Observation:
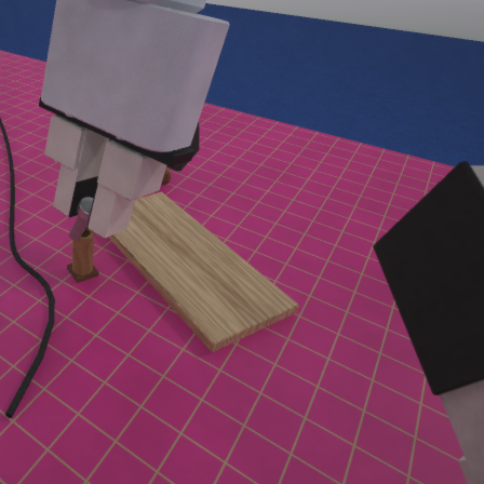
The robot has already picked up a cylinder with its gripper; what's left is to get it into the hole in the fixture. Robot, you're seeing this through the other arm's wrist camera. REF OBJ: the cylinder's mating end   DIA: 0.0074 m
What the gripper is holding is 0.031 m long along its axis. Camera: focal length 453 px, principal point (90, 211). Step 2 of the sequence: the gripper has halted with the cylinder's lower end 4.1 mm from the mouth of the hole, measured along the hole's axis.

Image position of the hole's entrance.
(83, 232)

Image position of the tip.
(74, 236)

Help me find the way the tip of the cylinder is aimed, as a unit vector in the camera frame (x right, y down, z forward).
[-0.33, 0.60, 0.73]

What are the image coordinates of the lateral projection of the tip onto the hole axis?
(83, 227)

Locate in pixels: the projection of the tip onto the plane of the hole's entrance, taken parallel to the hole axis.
(74, 241)

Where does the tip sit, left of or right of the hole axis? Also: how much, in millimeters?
left, 5.5 mm

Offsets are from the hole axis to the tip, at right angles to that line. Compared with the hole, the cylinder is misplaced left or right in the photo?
Left

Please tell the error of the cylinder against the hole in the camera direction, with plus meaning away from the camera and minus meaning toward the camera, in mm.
-9.3 mm

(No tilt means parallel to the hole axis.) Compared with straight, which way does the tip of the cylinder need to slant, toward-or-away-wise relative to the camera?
Toward the camera

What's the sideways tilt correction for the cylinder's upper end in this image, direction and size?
Left, 18°

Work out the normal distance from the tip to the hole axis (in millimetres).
10.8 mm
